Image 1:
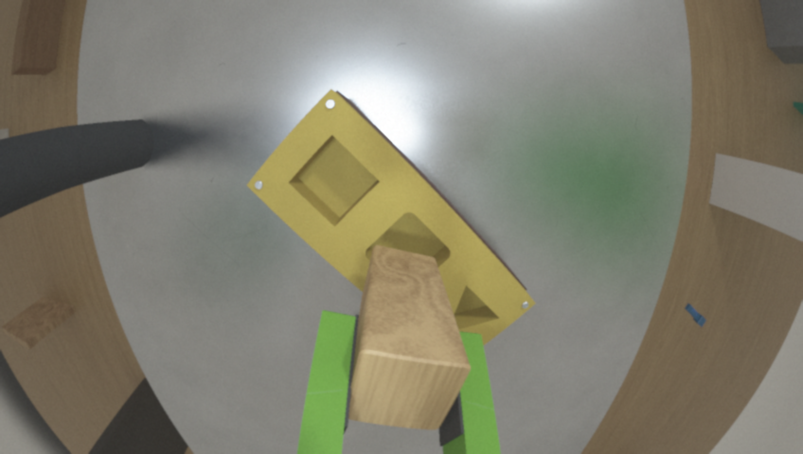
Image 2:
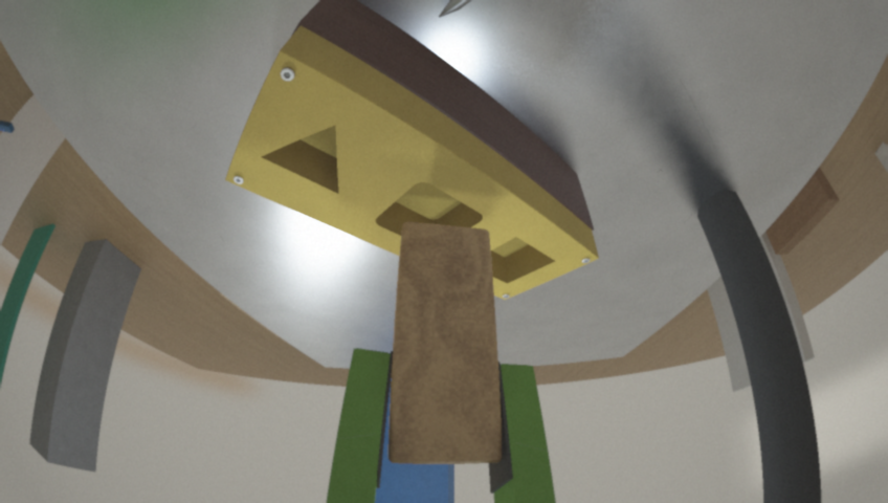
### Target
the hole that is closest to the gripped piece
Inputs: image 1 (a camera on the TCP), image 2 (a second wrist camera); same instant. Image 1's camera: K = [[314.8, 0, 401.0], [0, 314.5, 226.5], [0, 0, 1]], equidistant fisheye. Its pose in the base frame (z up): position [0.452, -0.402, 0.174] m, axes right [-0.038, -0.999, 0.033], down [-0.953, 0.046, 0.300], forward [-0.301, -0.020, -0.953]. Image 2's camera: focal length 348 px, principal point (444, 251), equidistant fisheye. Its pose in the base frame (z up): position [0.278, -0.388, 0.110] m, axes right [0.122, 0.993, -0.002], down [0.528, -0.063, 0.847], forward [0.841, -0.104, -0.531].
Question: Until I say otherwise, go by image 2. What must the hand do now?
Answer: Roll the gripped piece 32° clockwise, as seen from its tail end. Move the gripped piece 5.0 mm left and 6.2 mm farther from the camera. Then push it straight in.

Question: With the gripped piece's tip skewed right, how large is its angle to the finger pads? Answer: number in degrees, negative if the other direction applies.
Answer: -3

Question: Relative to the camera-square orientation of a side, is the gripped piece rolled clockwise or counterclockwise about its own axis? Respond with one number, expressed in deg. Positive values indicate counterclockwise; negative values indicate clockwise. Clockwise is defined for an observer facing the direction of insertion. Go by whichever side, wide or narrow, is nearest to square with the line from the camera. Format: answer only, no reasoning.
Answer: -8

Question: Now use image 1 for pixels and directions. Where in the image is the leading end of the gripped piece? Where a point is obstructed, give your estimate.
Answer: (397, 278)

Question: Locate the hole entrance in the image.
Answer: (408, 253)

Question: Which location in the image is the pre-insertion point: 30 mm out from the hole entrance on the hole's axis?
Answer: (411, 280)

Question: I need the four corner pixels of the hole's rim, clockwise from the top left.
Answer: (361, 253), (409, 208), (453, 253), (407, 294)

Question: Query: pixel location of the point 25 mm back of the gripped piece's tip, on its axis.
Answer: (399, 306)

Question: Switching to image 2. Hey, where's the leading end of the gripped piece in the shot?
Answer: (440, 247)

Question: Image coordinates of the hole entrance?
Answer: (428, 219)

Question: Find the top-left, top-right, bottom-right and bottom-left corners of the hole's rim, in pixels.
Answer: (371, 222), (421, 178), (487, 217), (433, 250)

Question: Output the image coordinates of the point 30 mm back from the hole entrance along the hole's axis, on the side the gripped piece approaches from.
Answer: (426, 285)

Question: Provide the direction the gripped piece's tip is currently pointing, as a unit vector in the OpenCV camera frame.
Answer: [0.00, -0.85, 0.53]

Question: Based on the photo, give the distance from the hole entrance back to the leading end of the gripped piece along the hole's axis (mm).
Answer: 17.5

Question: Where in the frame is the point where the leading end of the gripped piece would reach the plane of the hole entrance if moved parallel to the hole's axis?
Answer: (441, 210)

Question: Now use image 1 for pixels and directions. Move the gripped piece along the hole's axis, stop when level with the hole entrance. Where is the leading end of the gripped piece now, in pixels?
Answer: (397, 263)

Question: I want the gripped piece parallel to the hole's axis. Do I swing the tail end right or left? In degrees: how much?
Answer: 0°

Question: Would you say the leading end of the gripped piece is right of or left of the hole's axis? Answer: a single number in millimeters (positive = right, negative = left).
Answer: -6.2
